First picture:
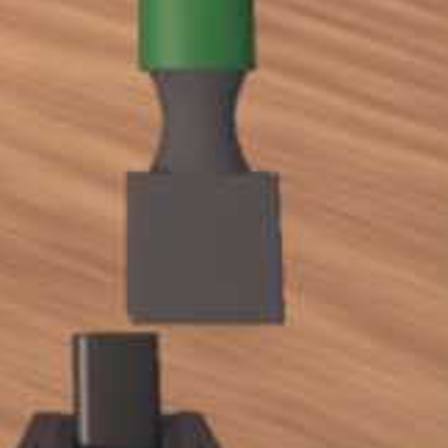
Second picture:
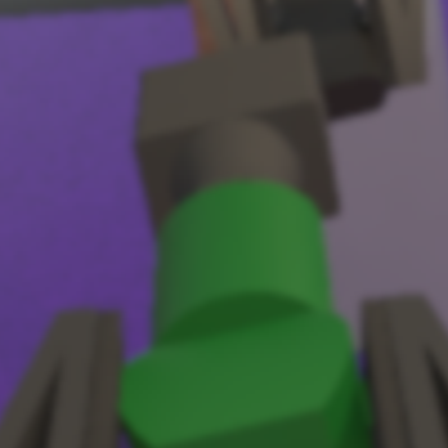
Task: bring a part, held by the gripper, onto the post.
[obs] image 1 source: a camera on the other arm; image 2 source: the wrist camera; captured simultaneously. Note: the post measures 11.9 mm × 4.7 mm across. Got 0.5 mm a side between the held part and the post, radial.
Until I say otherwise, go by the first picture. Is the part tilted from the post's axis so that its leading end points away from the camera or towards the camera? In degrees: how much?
Away, 1.5 degrees

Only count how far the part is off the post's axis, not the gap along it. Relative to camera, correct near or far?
Far

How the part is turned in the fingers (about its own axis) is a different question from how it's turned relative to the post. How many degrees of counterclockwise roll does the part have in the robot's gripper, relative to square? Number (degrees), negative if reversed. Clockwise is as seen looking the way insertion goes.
+10.9

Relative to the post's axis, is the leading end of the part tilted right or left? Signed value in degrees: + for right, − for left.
-1.4

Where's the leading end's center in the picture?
(202, 317)

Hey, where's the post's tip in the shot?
(115, 334)

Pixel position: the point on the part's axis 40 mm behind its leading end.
(196, 17)

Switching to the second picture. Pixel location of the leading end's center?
(234, 102)

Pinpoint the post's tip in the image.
(337, 101)

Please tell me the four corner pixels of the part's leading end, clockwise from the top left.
(137, 68), (306, 29), (331, 136), (162, 175)

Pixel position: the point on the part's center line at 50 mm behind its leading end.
(243, 347)

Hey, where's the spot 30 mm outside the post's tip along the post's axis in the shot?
(368, 235)

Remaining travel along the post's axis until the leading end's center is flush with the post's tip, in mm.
2.4 mm

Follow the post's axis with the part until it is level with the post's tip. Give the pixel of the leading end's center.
(233, 93)

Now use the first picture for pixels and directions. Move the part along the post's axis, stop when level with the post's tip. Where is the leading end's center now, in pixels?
(203, 336)
